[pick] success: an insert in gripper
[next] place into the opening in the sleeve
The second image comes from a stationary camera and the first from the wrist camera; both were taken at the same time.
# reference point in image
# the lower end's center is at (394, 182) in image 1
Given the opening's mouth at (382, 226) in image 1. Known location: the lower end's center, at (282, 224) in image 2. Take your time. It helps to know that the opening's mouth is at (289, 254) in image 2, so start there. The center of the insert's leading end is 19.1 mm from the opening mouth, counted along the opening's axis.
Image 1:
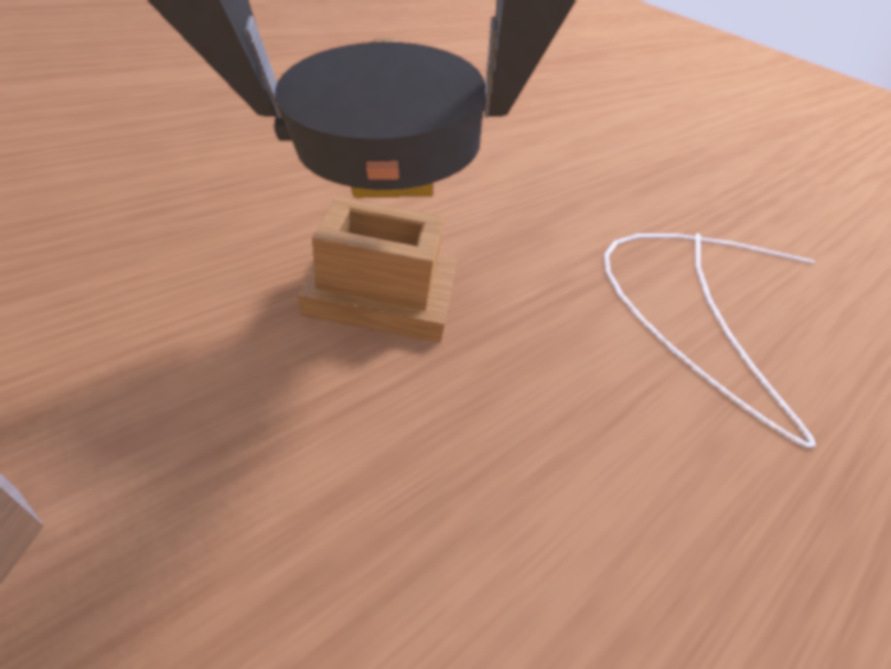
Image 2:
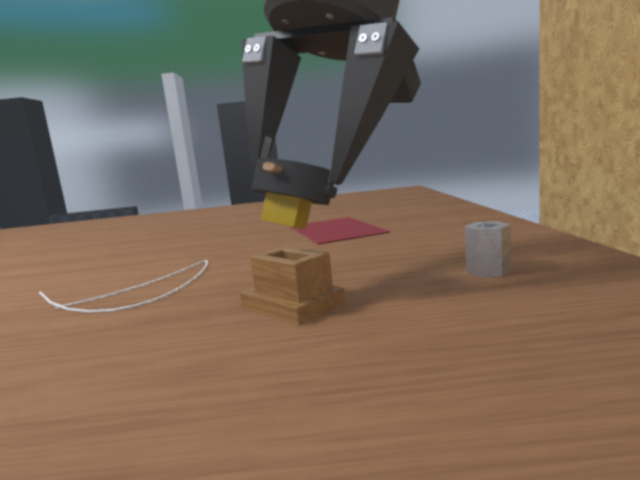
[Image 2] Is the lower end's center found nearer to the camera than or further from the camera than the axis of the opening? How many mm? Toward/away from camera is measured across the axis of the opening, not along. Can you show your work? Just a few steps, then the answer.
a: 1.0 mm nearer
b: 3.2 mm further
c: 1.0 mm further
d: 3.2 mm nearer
Image 2: lower end at (282, 224), opening at (289, 254)
Image 1: lower end at (394, 182), opening at (382, 226)
Let g be the gap along the axis, d the offset away from image 2's camera, and s the offset to the right in image 2
s ≈ -1.7 mm
In image 2 it looks 19.4 mm out along the axis: 0.97 g + 0.23 d = 19.4
In image 1 it looks 3.3 mm across the axis (right is positive): 0.63 d - 0.77 s = 3.3
Solving: g = 19.3 mm, d = 3.2 mm
Answer: b
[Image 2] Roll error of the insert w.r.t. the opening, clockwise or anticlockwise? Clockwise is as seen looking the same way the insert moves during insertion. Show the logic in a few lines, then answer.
Across its lower end, its midline runs from (267, 221) to (298, 228)
Matched to the opening, that would run from (270, 222) to (296, 227)
So it's rolled about 11° anticlockwise
Answer: Anticlockwise
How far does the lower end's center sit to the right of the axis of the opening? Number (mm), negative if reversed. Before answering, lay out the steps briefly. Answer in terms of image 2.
Lower end at (282, 224), opening at (289, 254)
Gap along the axis ≈ 19.1 mm
Pushed straight in, it lands at (286, 253)
Its miss has a component of 2.6 px to the left
Scale that way ≈ 1.54 px/mm
Offset = 2.6 / 1.54 = 1.7 mm
Answer: -1.7
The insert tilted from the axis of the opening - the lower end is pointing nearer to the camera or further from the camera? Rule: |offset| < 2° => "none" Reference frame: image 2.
Nearer
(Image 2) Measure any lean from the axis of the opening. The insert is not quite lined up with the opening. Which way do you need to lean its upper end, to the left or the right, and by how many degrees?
To the left, 19°
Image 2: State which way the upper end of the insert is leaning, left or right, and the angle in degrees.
Right, 19 degrees
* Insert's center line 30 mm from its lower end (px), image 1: (384, 112)
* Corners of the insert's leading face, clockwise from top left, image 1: (357, 169), (431, 167), (431, 196), (355, 198)
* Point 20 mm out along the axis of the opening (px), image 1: (384, 177)
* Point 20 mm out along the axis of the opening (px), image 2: (285, 224)
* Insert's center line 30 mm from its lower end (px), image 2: (293, 179)
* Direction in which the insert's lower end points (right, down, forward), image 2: [-0.22, 0.98, 0.00]
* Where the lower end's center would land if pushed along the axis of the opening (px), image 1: (390, 229)
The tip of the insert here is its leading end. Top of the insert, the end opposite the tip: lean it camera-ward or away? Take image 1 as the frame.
Away
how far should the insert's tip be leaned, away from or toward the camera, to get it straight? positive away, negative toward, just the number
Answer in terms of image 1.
-20°
